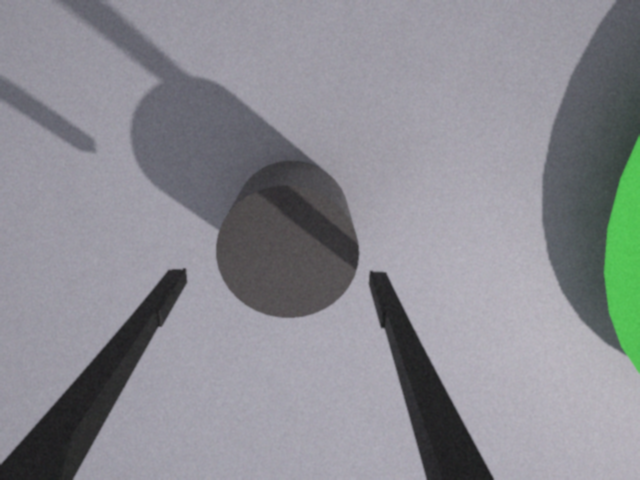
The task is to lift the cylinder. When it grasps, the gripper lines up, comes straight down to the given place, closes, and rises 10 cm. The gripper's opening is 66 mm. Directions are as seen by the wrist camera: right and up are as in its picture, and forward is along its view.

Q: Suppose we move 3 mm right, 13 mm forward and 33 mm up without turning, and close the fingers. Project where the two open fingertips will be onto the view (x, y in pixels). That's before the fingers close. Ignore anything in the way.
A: (205, 188) and (373, 191)

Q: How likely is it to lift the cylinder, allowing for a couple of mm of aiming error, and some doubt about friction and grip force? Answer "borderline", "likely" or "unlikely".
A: unlikely

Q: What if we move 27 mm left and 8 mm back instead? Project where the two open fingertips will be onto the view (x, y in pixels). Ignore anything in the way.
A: (101, 276) and (293, 279)

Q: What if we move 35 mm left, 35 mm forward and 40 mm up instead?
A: (130, 177) and (280, 180)

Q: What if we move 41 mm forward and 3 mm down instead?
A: (213, 275) and (359, 277)

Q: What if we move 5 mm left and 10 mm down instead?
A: (172, 302) and (355, 304)

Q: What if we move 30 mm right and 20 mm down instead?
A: (269, 330) and (450, 331)

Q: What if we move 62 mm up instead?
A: (187, 102) and (368, 106)

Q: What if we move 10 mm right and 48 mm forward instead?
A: (238, 267) and (378, 268)
